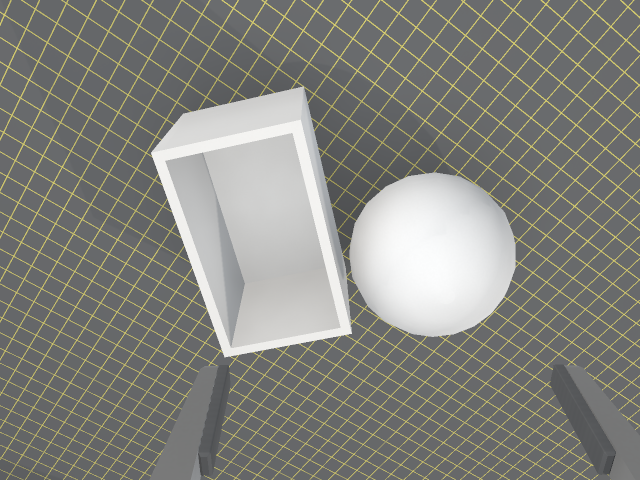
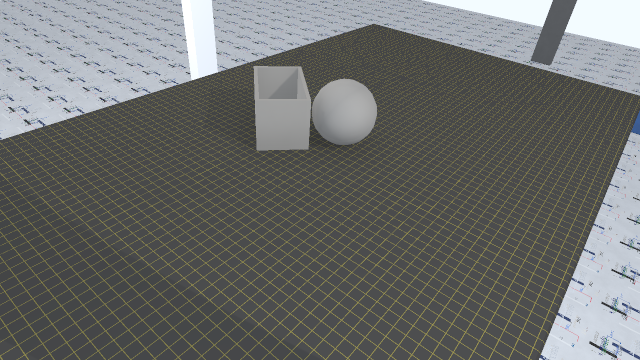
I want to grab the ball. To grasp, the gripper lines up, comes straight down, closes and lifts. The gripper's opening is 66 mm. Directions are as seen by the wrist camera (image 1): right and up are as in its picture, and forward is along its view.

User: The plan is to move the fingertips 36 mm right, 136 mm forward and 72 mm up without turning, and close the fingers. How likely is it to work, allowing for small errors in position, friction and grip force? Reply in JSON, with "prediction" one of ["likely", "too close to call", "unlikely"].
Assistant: {"prediction": "unlikely"}

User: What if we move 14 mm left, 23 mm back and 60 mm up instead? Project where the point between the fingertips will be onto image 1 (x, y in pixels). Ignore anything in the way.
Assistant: (324, 42)

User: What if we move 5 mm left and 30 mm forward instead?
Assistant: (357, 347)
